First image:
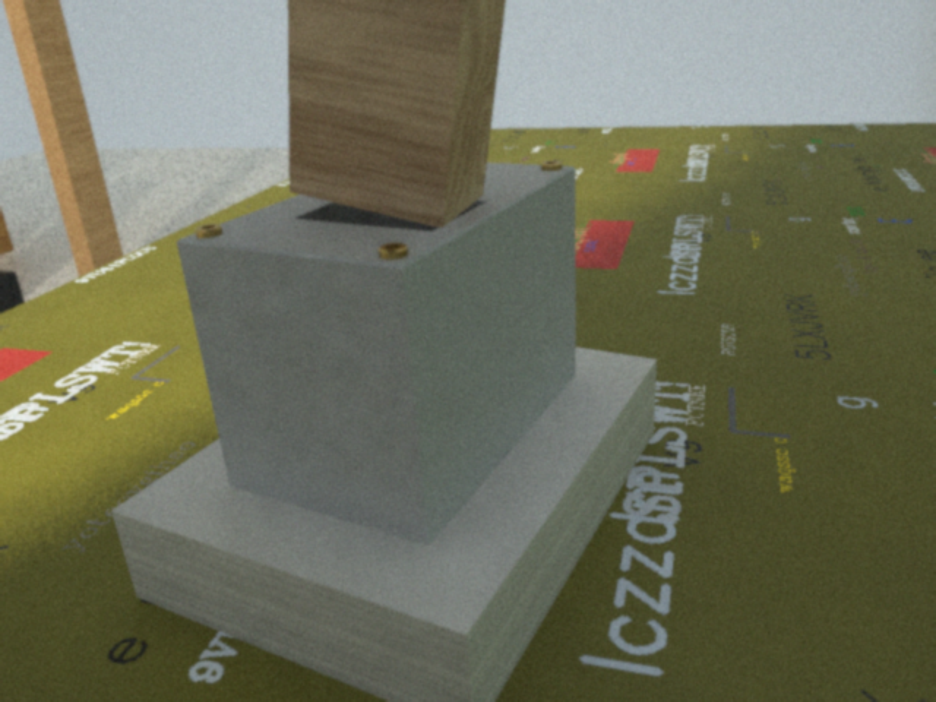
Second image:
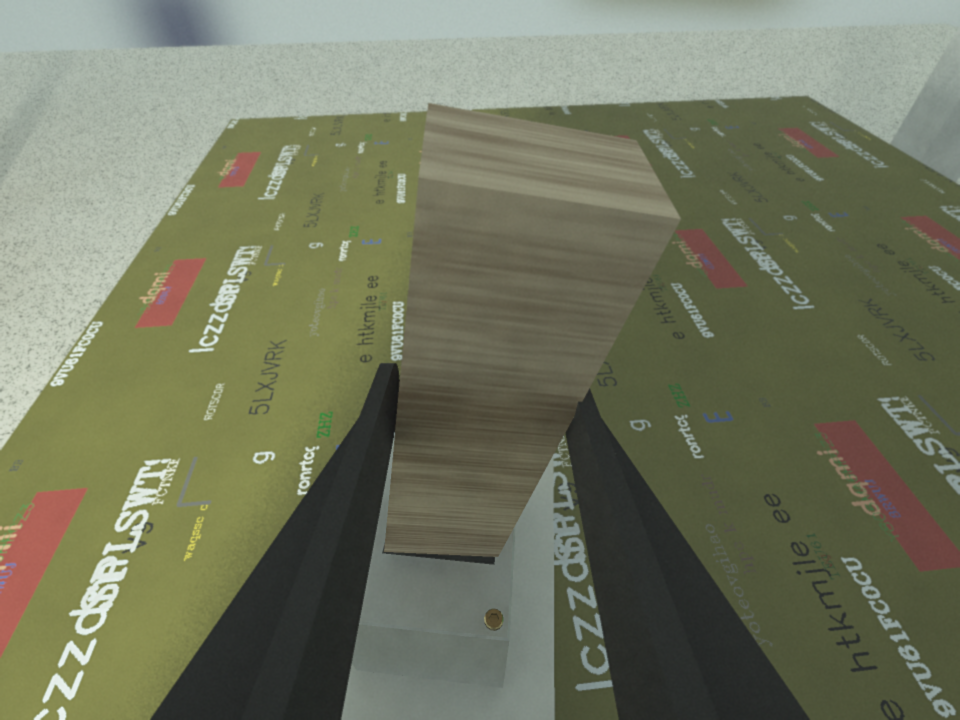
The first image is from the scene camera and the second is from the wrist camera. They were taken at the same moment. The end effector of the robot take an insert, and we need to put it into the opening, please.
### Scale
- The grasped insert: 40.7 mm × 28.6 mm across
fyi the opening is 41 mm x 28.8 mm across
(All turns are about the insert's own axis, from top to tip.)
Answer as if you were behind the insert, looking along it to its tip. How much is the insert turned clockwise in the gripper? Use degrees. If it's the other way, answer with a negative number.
-1
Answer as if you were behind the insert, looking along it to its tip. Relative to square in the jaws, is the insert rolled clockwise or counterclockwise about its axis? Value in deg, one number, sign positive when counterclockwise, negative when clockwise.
1
